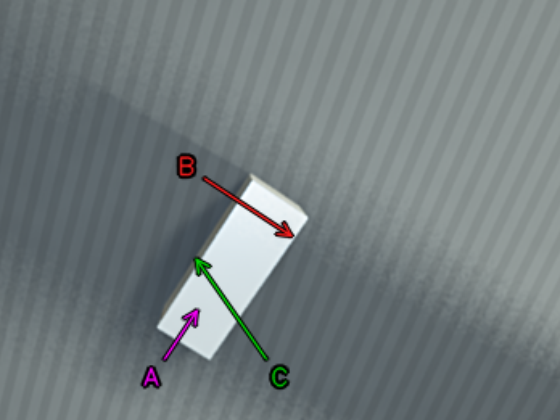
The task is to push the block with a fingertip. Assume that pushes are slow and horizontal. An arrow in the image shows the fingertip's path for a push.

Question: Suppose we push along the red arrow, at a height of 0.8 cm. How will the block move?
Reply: It slides, and turns clockwise by about 50° (seen from above).
